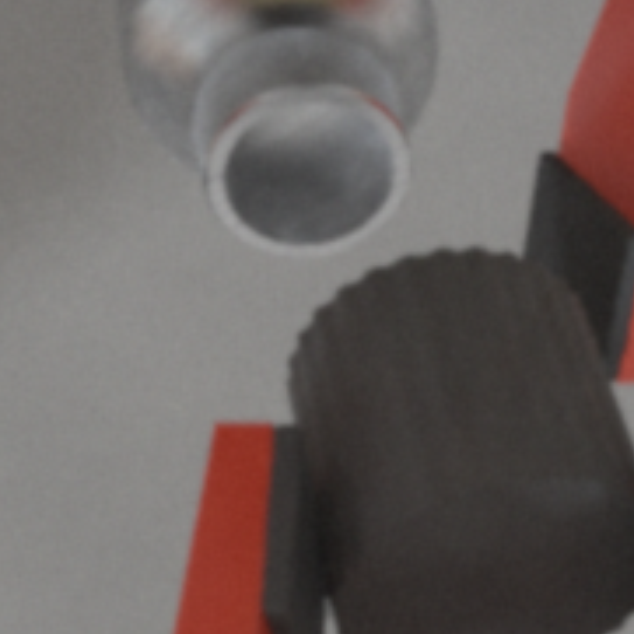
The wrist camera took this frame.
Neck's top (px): [310, 177]
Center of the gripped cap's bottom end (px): [438, 364]
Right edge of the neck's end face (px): [408, 154]
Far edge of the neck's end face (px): [331, 253]
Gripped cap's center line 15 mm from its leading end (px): [475, 490]
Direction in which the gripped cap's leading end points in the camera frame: [-0.22, -0.78, 0.59]
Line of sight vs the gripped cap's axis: 47 deg
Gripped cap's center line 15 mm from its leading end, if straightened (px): [472, 487]
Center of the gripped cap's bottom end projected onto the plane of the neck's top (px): [384, 165]

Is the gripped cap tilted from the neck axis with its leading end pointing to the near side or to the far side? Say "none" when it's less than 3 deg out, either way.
none

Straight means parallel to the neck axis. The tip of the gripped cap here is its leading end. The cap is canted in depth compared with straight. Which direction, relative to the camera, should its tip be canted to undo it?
Away from the camera
